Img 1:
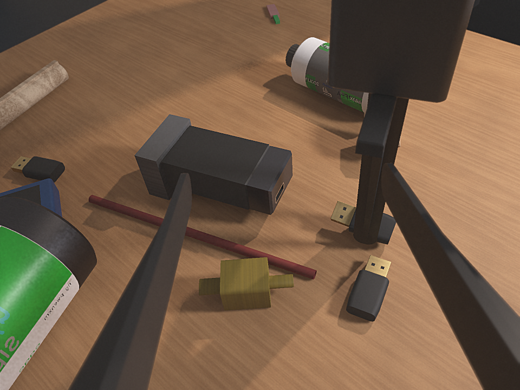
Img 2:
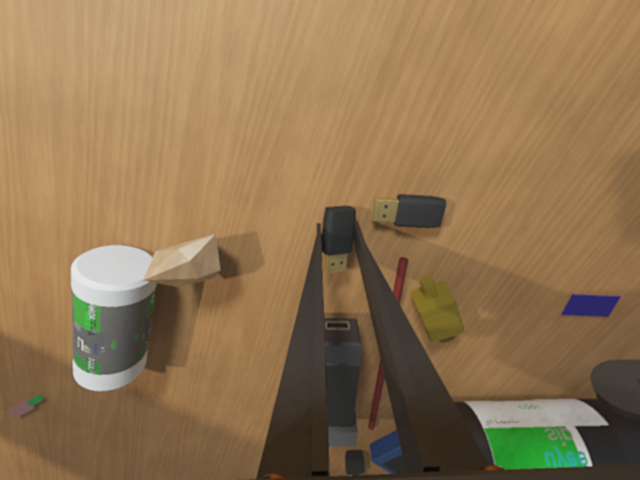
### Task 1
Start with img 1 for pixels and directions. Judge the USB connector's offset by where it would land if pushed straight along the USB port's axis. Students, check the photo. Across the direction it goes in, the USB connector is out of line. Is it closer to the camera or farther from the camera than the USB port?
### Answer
Farther
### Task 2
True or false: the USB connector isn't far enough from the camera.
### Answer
False
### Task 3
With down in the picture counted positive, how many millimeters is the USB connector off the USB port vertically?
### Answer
1.6 mm
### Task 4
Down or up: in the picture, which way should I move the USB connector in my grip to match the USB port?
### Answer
up
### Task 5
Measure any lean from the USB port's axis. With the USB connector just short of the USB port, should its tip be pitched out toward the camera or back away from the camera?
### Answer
Back away from the camera
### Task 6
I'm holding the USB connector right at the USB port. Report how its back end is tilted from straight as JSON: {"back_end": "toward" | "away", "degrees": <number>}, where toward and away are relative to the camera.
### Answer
{"back_end": "away", "degrees": 2}
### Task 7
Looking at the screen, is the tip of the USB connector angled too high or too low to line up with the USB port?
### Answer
Too high
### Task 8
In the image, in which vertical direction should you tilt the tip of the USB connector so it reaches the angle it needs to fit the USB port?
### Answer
Down
